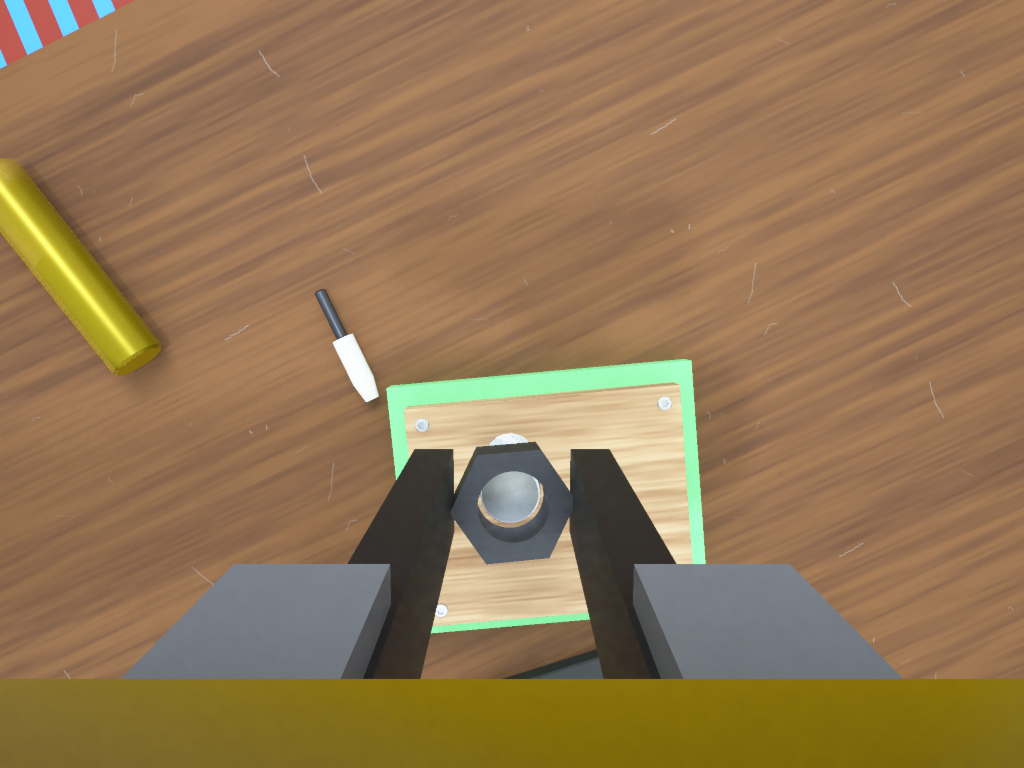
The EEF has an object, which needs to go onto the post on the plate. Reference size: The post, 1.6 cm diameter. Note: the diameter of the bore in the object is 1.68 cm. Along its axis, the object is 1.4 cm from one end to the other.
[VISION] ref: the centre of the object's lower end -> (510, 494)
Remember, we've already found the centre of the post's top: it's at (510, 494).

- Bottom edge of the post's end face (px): (510, 521)

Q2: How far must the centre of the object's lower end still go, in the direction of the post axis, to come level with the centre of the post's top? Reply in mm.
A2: Hard to tell when looking along the axis: probably 0 to 17 mm. A side view would help.
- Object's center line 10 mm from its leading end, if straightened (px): (509, 504)
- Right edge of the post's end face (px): (538, 494)
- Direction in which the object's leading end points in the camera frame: [-0.06, -0.06, 1.00]
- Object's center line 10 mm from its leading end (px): (512, 503)

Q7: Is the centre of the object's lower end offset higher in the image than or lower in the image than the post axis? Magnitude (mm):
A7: Higher, 0.8 mm

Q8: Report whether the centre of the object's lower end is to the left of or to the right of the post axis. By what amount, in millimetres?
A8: 0.0 mm

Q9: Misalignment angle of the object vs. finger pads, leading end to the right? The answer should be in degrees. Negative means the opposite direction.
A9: -4
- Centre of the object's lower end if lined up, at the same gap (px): (510, 497)
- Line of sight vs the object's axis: 13°
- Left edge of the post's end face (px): (481, 494)

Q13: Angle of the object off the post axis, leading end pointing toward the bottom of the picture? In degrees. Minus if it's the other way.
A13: +2
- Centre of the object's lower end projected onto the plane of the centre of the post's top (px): (510, 490)
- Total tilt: 4°
